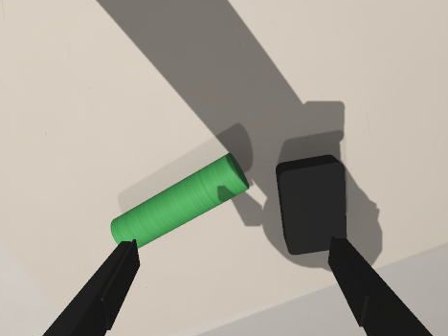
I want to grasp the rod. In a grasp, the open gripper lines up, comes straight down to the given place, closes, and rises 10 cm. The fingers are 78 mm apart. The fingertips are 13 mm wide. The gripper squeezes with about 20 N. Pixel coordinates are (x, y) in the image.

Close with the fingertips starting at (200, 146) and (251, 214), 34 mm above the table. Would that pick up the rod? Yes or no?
No
